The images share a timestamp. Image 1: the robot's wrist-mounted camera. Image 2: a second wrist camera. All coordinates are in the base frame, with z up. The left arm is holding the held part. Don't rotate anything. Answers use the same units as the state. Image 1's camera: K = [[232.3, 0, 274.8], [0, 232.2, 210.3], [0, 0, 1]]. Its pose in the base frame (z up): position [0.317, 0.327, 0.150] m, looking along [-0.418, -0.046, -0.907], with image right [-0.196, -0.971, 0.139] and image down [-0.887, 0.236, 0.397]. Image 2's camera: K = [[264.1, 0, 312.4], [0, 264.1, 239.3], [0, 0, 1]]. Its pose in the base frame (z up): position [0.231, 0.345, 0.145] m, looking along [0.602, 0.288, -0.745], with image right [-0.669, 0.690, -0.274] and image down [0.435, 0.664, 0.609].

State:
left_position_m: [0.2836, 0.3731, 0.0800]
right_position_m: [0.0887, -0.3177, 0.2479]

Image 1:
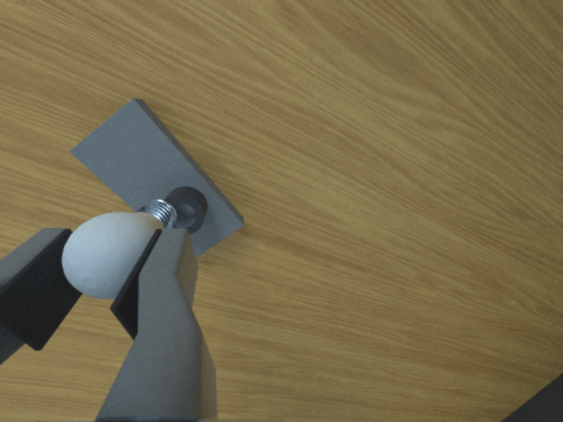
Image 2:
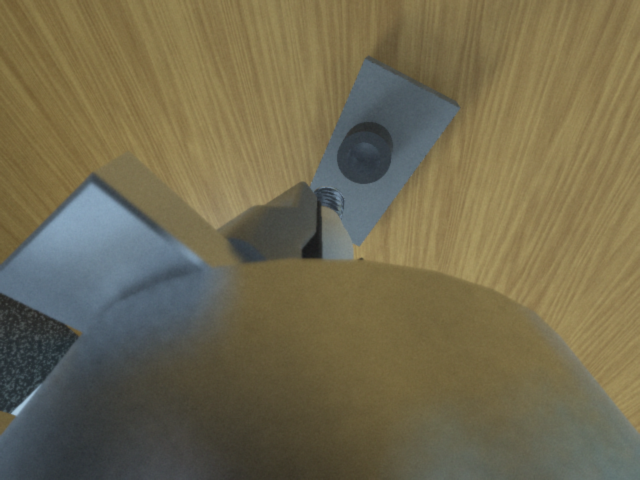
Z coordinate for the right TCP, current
0.2479 m
